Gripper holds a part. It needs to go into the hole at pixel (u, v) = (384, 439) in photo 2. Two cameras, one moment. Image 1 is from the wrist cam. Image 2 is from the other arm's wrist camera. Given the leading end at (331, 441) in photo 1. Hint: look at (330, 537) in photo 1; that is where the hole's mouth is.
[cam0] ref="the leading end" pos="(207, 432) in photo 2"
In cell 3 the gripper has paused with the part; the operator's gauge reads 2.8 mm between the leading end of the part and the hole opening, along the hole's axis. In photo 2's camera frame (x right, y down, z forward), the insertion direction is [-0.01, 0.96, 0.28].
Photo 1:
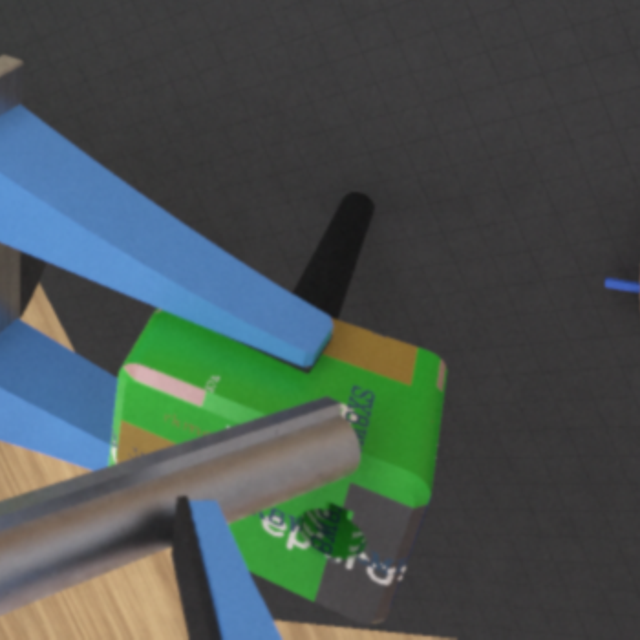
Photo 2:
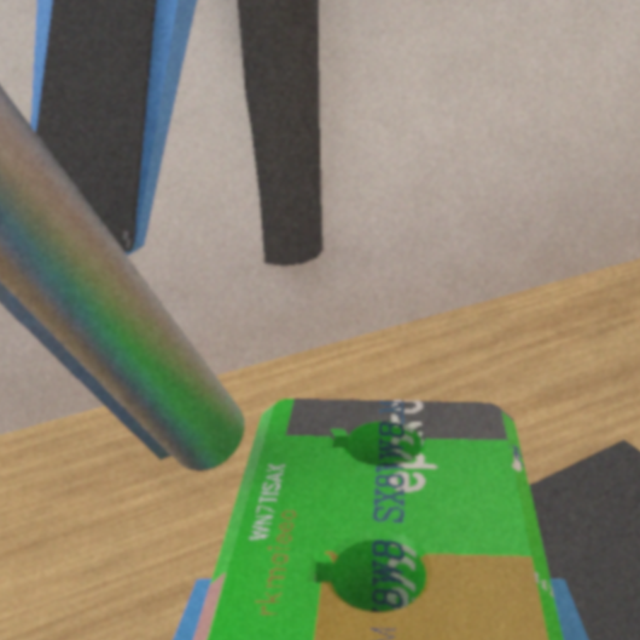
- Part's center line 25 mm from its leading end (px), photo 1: (203, 488)
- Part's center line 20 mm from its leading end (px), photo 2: (142, 355)
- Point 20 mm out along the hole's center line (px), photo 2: (385, 298)
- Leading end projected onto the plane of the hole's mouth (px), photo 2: (209, 452)
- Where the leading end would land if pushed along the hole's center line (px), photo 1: (335, 428)

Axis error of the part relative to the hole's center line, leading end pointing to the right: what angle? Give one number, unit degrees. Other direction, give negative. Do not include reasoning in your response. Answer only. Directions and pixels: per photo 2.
15

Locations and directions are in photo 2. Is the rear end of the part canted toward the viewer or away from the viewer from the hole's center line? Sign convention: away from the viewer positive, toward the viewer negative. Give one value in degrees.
-31

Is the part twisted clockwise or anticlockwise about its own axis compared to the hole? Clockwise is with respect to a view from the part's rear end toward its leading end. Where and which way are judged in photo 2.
Anticlockwise

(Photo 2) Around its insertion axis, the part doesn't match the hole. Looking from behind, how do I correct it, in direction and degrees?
Clockwise by 16°
